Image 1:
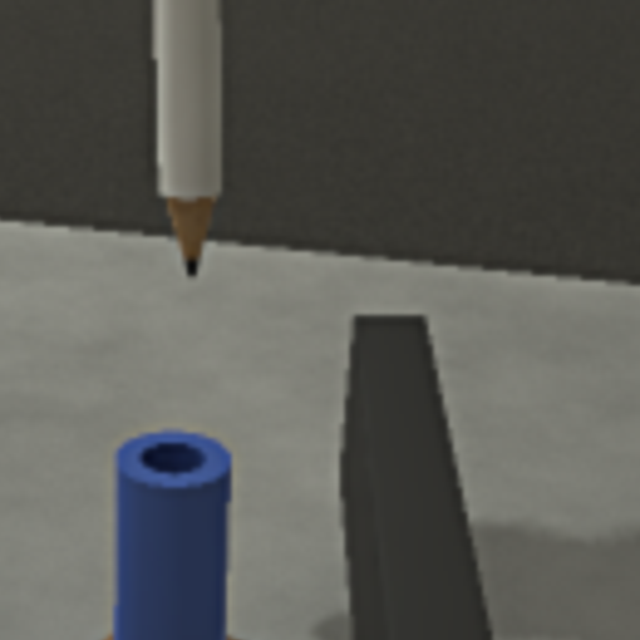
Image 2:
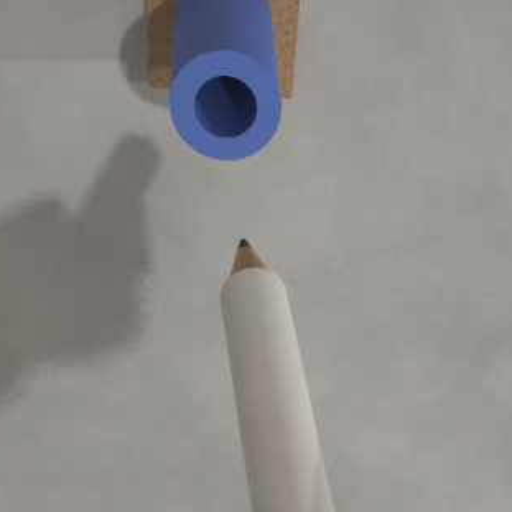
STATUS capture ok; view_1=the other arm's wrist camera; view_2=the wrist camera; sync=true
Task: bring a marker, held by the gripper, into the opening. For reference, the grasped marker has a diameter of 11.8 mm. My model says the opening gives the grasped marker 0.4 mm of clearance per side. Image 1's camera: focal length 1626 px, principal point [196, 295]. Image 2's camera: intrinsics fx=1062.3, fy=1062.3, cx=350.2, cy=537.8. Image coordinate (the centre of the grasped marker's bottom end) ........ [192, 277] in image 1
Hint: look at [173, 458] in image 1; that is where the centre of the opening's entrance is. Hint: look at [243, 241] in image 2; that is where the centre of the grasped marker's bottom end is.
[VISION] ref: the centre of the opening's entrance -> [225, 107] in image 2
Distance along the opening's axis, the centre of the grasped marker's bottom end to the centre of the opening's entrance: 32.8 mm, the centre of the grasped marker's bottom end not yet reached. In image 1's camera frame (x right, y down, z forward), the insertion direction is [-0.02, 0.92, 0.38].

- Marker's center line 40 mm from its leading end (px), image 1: [188, 67]
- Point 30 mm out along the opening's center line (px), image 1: [176, 314]
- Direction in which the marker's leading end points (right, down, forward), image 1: [0.02, 0.96, 0.29]
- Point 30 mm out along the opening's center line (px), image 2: [227, 177]
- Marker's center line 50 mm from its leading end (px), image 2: [276, 424]
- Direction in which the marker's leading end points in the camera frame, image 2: [-0.17, -0.75, 0.64]
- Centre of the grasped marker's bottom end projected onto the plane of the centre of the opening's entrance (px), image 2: [239, 160]
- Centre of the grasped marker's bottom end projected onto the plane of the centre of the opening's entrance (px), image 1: [188, 431]

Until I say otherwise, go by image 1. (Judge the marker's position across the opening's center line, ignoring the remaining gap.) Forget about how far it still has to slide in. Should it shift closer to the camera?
Yes

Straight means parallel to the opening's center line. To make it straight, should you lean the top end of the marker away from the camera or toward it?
toward
